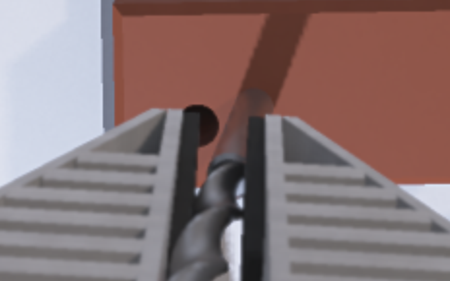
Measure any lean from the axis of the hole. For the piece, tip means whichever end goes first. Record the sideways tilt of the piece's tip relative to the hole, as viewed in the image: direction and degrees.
Right, 5.8°
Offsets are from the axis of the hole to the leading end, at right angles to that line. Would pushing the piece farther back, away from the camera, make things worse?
No
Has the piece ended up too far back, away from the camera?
No
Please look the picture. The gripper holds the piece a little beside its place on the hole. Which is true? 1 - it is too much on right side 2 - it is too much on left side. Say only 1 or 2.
1
